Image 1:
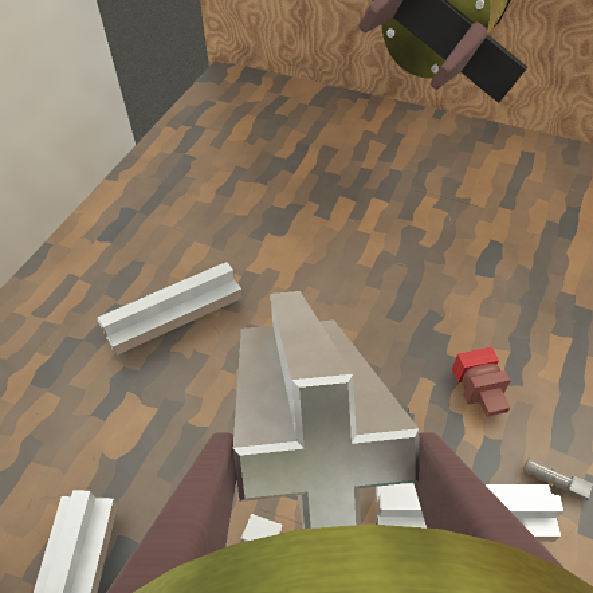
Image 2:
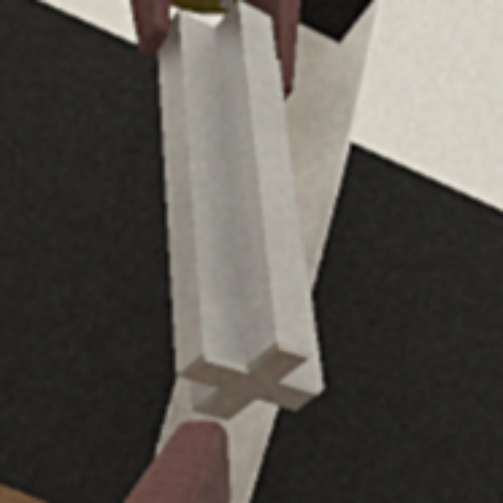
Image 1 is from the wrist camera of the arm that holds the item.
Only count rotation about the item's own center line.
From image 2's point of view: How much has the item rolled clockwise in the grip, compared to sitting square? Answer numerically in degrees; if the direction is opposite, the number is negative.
5
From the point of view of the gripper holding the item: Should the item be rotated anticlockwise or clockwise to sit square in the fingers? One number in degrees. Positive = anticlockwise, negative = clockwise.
-5
